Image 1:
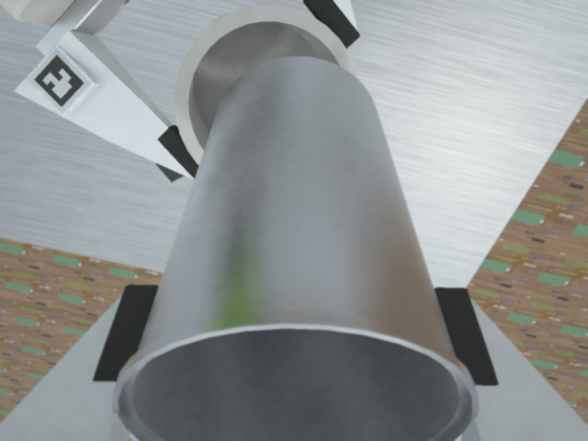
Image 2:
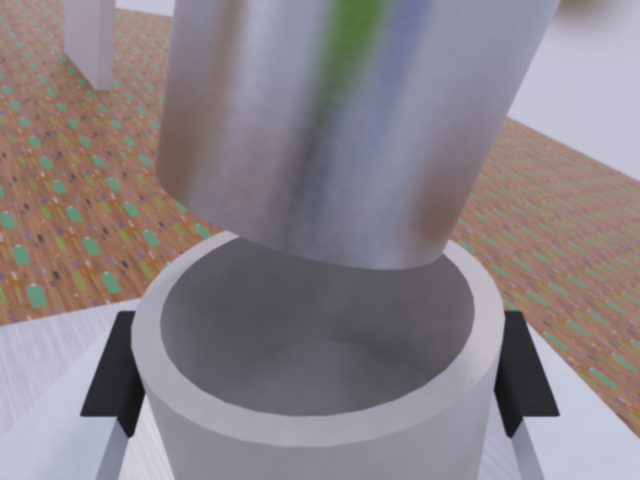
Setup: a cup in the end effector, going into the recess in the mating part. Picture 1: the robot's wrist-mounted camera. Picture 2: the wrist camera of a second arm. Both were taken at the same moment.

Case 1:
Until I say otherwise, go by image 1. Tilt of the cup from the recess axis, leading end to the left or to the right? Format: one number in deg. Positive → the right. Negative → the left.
9
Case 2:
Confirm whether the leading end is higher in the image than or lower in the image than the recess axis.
Lower
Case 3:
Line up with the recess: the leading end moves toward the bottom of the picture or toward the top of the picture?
Up
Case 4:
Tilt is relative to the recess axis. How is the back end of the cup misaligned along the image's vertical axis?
Tilted down
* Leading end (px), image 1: (297, 135)
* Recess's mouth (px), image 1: (270, 108)
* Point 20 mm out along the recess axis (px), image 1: (278, 121)
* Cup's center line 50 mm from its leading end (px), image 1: (296, 251)
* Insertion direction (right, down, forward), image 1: [-0.16, -0.42, 0.89]
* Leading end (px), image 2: (305, 196)
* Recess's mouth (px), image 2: (316, 292)
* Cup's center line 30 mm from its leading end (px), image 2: (357, 18)
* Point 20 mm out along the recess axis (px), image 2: (309, 189)
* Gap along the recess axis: 14.8 mm
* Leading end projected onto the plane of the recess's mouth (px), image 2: (310, 265)
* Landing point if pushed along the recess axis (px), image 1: (290, 124)
